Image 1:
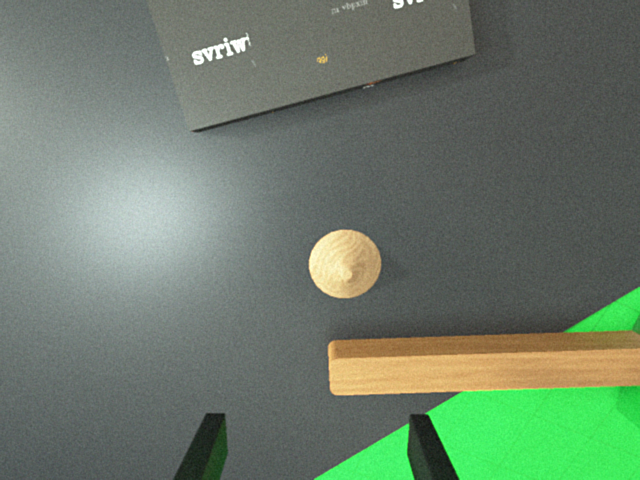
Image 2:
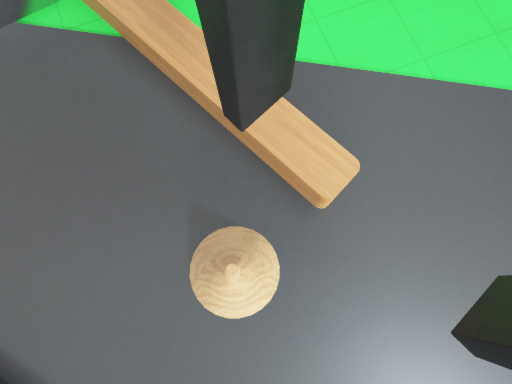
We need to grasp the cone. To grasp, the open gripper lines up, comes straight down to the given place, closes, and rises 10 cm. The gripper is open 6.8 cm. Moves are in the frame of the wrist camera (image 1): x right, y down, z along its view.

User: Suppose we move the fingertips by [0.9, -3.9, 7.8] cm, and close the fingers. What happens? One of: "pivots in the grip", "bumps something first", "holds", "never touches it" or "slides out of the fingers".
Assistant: slides out of the fingers
